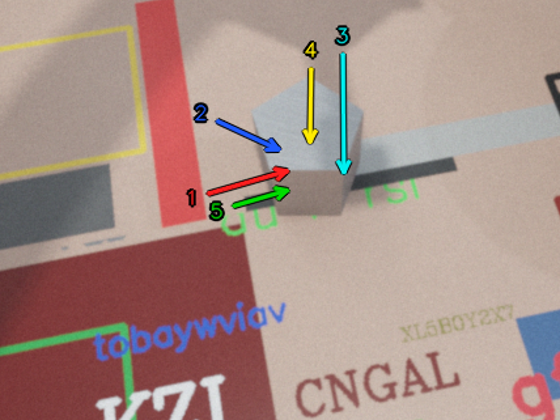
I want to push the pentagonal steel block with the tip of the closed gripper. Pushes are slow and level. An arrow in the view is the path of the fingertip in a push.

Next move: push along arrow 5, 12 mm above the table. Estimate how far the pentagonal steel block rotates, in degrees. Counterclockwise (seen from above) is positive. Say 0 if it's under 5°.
23
